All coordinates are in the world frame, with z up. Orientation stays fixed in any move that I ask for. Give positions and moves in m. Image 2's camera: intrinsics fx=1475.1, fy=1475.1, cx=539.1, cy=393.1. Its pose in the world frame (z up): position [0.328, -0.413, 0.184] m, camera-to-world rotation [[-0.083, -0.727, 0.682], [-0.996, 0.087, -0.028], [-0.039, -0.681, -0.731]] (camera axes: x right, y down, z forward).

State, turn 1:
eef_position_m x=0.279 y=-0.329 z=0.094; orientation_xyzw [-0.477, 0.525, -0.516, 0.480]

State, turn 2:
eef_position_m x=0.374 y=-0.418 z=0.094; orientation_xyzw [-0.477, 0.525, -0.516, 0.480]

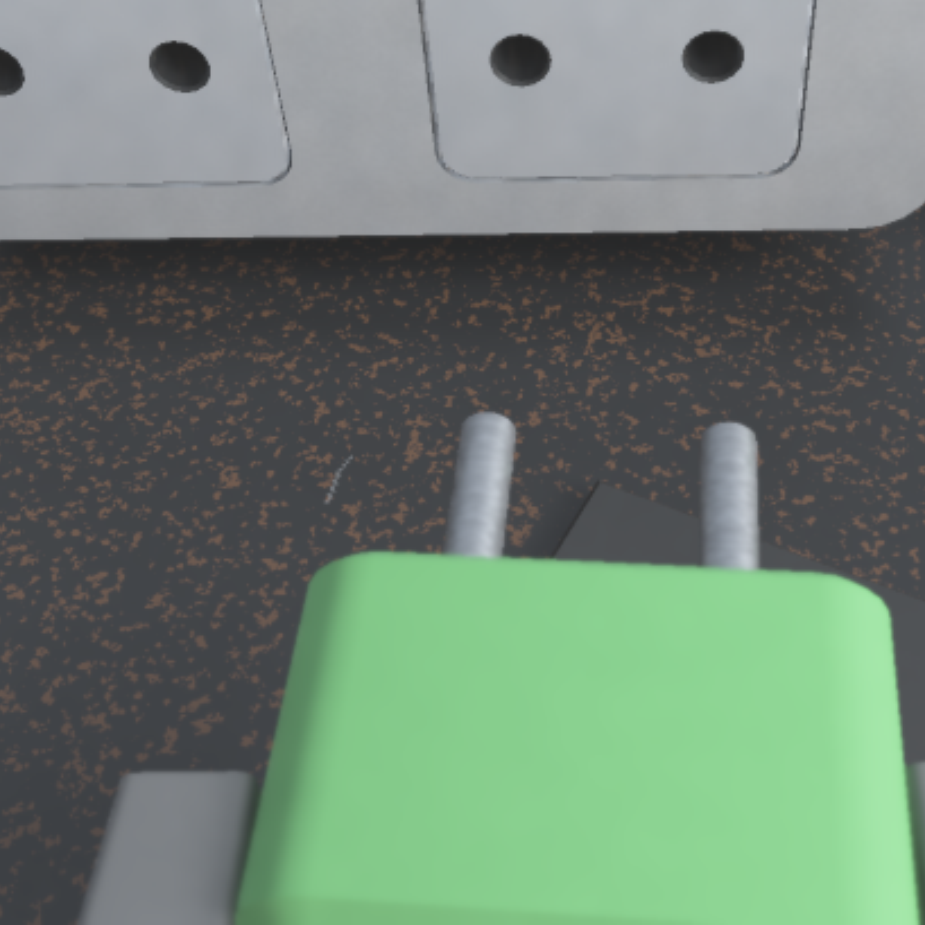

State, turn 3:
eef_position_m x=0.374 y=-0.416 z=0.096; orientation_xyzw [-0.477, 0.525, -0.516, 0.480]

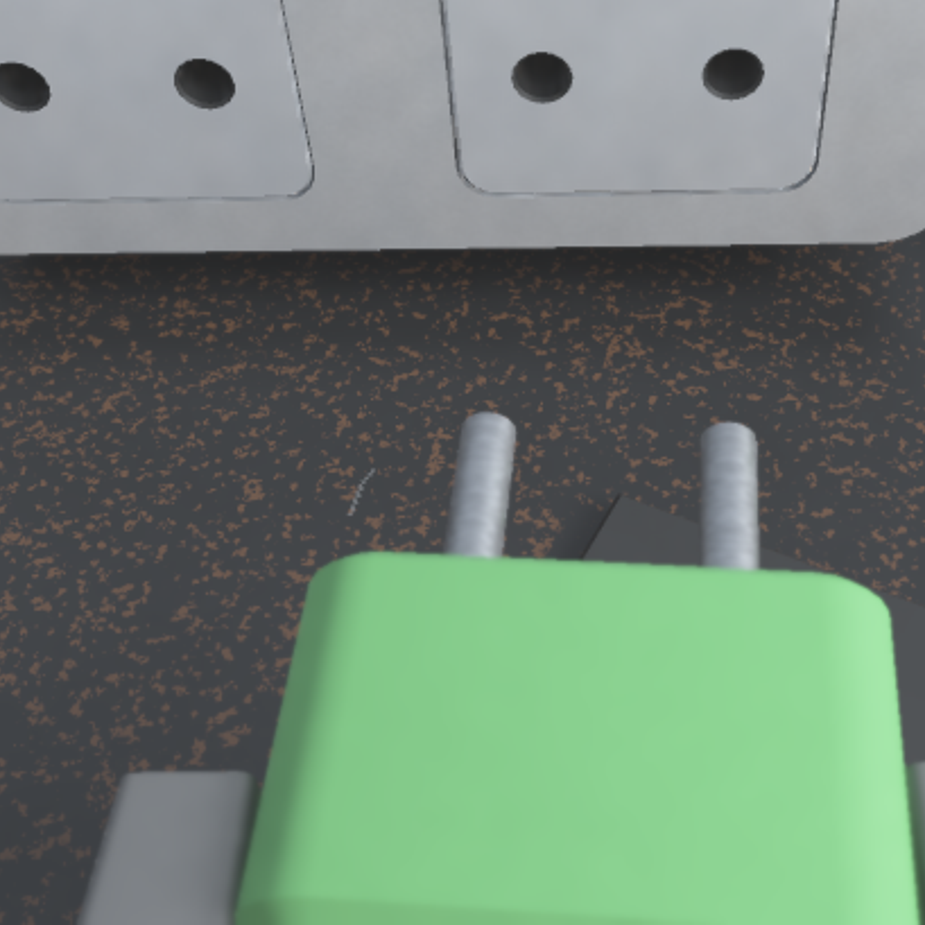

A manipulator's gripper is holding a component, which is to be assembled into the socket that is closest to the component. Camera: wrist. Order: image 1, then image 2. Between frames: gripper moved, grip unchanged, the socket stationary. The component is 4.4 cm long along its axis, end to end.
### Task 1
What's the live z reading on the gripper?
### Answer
0.096
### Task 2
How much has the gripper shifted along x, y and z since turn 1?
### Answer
x=0.095 y=-0.087 z=0.002
